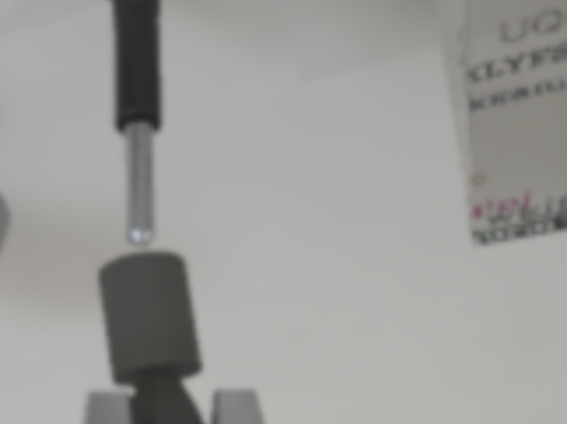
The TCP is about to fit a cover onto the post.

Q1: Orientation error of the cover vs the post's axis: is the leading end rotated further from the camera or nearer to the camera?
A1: nearer
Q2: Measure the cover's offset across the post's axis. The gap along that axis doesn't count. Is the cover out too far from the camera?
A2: No
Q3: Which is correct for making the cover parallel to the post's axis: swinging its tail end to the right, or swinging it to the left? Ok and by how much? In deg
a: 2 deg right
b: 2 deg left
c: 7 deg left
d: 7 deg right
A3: c
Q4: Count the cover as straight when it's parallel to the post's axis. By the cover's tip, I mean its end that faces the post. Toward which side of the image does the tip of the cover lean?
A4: Left
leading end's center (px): (141, 267)
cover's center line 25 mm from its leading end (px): (160, 394)
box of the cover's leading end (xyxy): [97, 249, 185, 284]
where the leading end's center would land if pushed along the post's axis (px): (139, 166)
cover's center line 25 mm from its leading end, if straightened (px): (144, 392)
